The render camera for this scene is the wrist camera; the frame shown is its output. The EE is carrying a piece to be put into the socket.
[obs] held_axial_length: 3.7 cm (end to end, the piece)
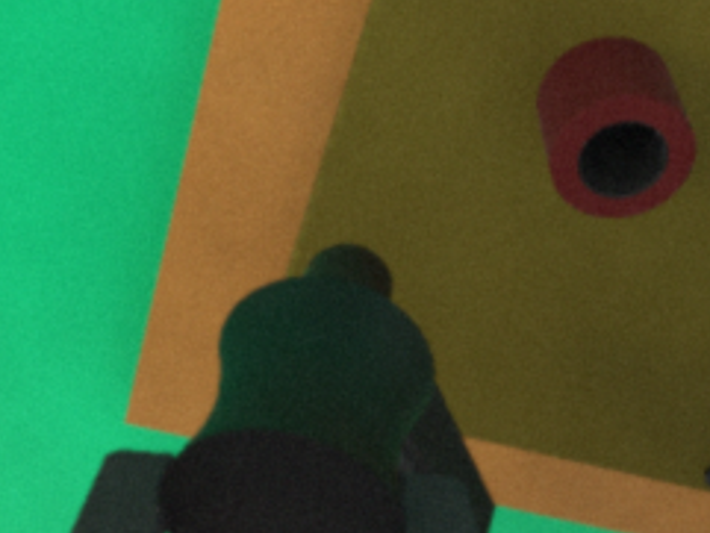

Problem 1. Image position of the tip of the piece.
[350, 275]
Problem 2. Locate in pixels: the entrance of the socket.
[622, 160]
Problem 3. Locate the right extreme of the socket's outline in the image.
[666, 153]
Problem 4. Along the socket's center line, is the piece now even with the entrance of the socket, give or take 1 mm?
No
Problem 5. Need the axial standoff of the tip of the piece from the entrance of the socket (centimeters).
2.88 cm
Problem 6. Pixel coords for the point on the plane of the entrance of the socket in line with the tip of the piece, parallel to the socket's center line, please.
[354, 143]
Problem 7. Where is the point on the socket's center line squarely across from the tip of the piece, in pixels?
[664, 296]
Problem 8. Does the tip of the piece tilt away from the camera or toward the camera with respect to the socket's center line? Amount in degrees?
Away, 2°
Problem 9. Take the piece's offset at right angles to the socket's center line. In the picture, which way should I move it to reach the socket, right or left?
right
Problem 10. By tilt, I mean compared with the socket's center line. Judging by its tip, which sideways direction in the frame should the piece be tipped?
Left
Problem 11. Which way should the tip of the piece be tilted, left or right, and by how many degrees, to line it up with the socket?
Left, 8 degrees
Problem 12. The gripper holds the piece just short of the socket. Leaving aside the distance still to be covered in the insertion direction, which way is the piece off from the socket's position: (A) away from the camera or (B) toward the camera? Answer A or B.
B
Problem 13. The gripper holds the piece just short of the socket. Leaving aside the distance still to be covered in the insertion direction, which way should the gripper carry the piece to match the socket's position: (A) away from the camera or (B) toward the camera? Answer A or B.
A
